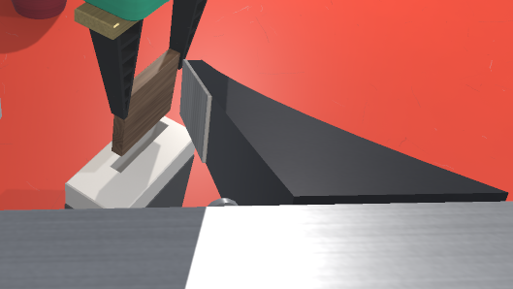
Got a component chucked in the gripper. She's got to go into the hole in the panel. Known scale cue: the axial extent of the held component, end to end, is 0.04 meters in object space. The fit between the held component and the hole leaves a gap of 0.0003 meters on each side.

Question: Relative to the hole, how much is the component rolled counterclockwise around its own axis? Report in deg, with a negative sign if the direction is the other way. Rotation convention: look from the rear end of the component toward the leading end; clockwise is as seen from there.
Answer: 0
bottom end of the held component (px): (142, 130)
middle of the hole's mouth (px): (140, 144)
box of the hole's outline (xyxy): [109, 119, 168, 172]
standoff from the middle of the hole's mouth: 11.9 mm
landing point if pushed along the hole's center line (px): (140, 144)
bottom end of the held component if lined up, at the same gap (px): (142, 130)
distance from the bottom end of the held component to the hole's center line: 0.2 mm
